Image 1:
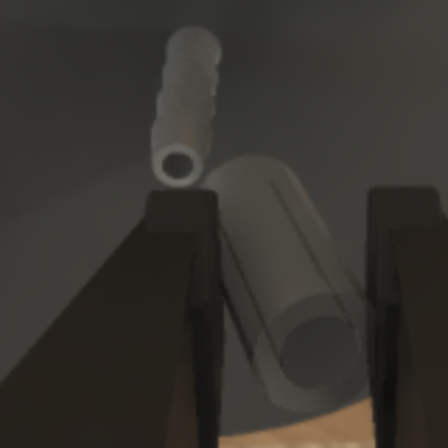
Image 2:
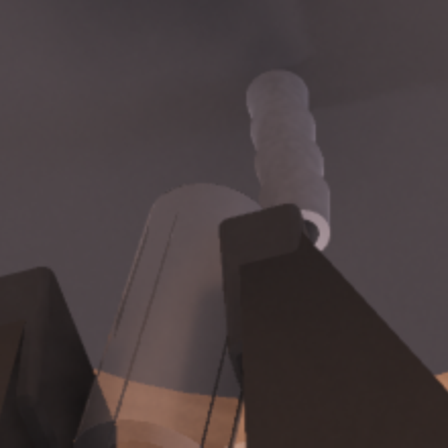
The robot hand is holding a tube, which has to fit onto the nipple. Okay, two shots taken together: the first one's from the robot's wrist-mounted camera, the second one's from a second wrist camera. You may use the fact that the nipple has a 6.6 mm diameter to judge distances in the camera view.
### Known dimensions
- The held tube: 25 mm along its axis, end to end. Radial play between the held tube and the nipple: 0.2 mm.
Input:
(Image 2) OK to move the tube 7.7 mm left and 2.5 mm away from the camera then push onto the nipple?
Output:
No. That move goes the wrong way. Swing the tube's back end 14 degrees right and 8 degrees toward the camera, pivoting on its leading end. Move the tube 7.7 mm right and 2.5 mm away from the camera. Then guide it straight on.
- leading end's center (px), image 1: (247, 204)
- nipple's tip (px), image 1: (177, 165)
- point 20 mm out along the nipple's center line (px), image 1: (159, 295)
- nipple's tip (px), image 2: (300, 234)
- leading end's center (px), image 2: (212, 230)
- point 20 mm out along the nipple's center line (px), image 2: (327, 387)
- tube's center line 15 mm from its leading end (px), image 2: (176, 363)
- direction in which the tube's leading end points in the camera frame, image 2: [0.23, -0.54, 0.81]
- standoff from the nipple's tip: 1.6 mm
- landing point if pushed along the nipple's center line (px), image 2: (212, 220)
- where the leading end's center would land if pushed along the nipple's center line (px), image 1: (248, 195)
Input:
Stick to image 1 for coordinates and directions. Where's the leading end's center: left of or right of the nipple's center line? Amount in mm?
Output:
7.5 mm right
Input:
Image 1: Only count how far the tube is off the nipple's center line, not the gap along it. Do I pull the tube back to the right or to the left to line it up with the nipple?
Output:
left
